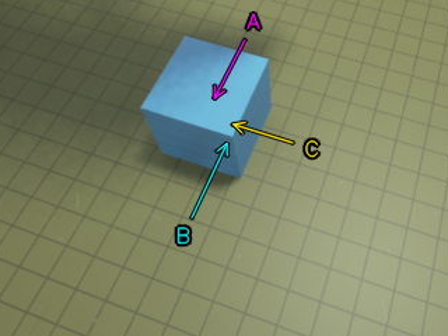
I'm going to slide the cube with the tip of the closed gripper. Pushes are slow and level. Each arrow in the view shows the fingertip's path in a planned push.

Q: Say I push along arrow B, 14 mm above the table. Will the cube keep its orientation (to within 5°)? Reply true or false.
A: false
